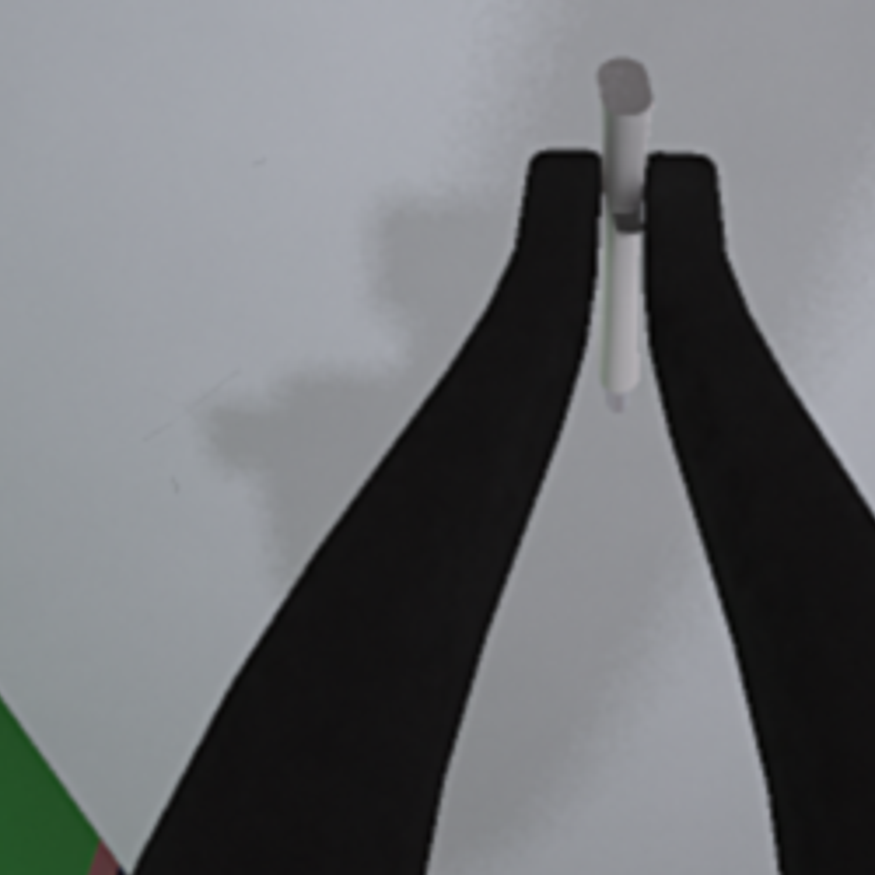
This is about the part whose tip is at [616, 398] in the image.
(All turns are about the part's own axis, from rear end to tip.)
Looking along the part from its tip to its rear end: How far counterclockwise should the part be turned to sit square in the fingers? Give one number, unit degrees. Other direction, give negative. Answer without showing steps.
10

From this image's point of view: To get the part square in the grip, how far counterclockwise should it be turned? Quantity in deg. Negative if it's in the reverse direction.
-10

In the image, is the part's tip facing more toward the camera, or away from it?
Away
